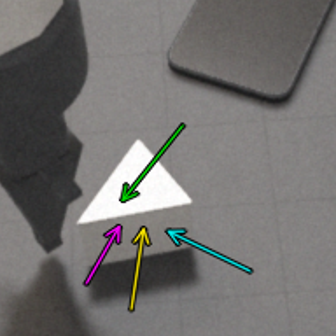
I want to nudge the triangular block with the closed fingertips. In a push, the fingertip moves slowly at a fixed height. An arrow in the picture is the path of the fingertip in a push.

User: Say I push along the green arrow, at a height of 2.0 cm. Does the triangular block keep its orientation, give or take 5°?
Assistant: No
